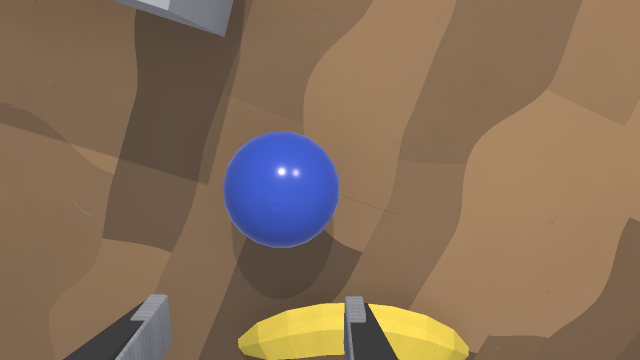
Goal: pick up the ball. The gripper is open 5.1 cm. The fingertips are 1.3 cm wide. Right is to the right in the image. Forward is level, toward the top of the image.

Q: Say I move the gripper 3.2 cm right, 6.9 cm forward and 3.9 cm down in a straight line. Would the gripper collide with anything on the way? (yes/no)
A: no
